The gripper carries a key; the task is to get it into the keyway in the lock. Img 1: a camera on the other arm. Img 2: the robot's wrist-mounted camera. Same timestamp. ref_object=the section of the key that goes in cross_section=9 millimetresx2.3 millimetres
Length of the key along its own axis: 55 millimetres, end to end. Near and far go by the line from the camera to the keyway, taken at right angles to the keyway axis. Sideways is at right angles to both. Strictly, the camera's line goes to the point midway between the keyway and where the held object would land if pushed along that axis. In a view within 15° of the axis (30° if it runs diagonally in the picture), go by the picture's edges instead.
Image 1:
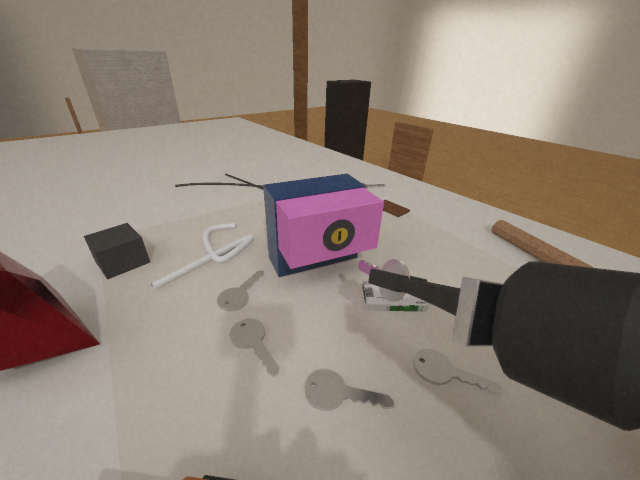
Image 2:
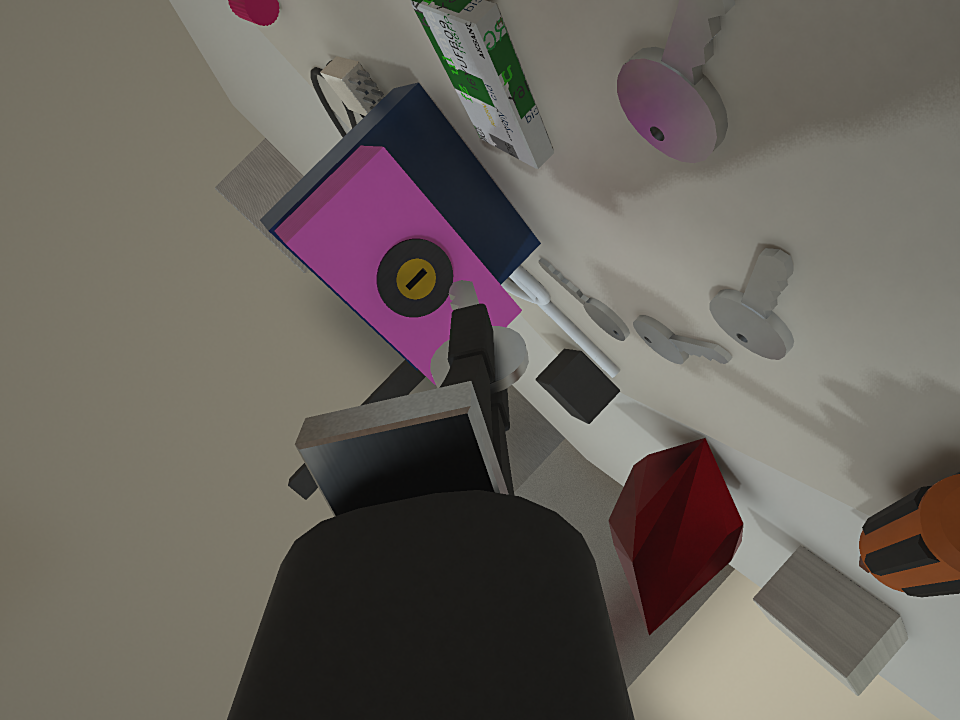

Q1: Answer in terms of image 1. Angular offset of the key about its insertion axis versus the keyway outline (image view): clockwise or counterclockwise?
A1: clockwise

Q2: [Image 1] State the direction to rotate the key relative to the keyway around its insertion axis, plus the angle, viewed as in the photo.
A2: counterclockwise, 22°

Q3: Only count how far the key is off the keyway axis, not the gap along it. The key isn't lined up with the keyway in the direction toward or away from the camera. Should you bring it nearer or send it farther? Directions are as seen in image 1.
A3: Nearer

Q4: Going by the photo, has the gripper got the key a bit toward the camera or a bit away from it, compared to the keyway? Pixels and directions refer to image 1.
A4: A bit away from the camera, 5.1 mm.

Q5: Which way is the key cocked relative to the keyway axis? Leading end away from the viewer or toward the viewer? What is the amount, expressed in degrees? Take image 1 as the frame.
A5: 18 deg away

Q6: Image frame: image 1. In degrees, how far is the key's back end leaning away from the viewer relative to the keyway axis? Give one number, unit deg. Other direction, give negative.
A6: -18
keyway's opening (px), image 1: (339, 236)
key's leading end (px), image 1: (359, 263)
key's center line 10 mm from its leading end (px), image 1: (366, 266)
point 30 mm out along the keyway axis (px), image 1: (358, 255)
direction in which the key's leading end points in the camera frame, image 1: [-0.36, -0.17, 0.92]
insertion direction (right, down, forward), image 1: [-0.41, -0.50, 0.77]
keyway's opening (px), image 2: (416, 279)
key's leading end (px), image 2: (458, 284)
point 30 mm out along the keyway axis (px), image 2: (446, 298)
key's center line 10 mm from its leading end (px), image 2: (462, 299)
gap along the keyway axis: 31.7 mm
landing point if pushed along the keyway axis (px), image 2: (425, 266)
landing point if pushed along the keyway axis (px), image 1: (340, 241)
